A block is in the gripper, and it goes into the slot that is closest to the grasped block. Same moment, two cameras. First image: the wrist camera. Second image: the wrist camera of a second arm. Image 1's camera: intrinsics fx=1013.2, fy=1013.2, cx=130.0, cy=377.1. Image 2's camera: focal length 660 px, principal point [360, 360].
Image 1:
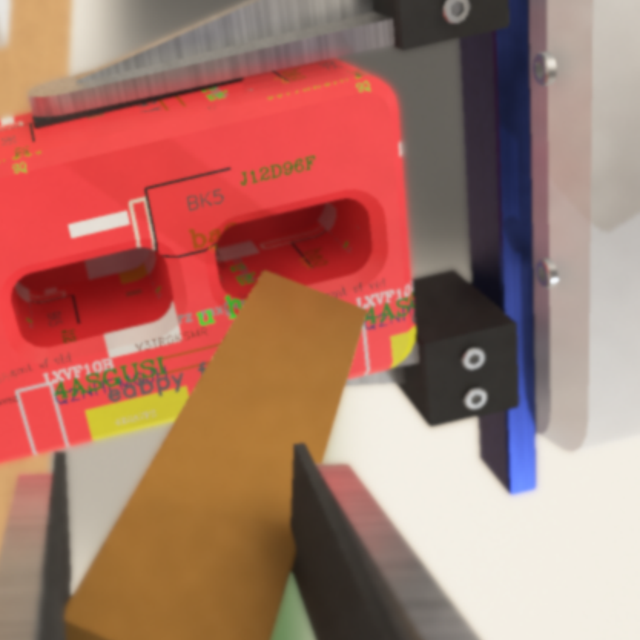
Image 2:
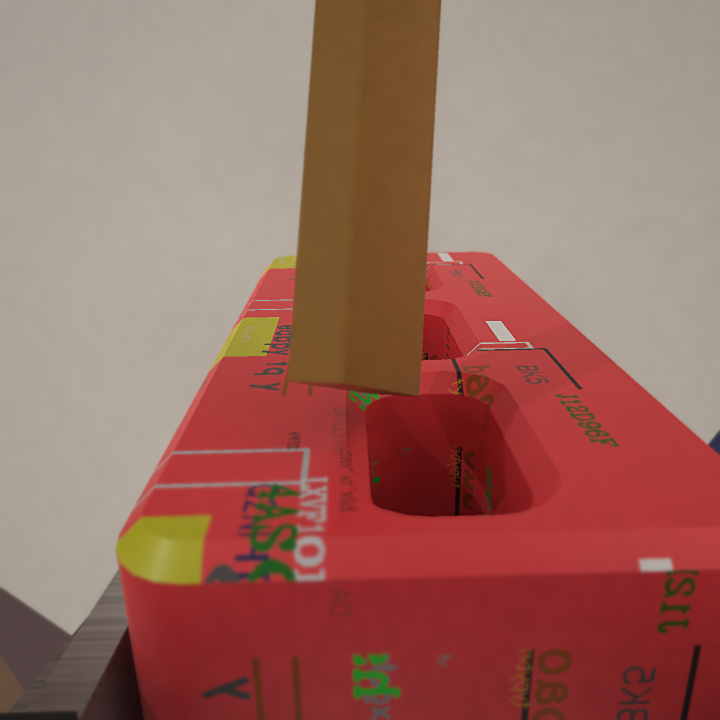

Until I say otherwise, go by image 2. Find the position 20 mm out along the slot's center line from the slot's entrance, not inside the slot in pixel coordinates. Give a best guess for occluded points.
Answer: [444, 196]
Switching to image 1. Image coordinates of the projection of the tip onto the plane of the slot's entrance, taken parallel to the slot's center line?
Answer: [302, 294]
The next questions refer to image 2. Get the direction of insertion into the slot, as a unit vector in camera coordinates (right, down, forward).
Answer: [0.02, 0.94, 0.34]
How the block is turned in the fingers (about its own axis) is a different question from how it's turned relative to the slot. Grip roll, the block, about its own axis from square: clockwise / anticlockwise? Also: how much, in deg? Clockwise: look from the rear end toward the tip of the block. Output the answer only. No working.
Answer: Clockwise, 17°
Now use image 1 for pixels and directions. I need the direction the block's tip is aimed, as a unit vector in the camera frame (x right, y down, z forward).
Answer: [0.31, -0.42, 0.85]
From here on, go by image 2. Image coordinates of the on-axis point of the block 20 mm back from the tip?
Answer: [374, 166]
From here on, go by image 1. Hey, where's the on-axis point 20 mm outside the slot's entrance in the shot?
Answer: [338, 303]
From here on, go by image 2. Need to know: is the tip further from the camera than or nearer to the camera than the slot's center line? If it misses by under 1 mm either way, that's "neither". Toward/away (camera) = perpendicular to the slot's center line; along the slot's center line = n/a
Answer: neither
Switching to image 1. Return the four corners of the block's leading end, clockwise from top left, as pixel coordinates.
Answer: [263, 269], [368, 309], [355, 338], [252, 298]
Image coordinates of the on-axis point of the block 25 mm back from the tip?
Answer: [279, 372]
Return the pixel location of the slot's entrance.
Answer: [297, 254]
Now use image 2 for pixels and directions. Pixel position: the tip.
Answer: [360, 389]
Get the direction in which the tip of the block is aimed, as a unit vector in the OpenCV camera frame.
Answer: [-0.06, 0.99, -0.09]
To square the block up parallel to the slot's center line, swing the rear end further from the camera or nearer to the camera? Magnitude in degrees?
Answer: Nearer, 25°
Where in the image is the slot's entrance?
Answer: [438, 427]
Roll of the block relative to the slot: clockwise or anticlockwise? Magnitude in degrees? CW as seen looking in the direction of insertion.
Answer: Clockwise, 27°
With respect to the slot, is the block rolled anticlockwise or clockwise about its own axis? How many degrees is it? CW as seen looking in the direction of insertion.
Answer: Clockwise, 27°
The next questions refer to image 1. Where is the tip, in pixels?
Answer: [309, 304]
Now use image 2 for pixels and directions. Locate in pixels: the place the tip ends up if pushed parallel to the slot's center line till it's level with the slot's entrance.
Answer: [361, 428]
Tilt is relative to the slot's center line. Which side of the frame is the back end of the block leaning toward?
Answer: Right
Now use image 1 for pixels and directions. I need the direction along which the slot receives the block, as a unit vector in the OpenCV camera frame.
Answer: [-0.13, -0.44, 0.89]
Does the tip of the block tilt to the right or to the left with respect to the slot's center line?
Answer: Right
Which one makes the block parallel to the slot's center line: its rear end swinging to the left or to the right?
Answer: Right
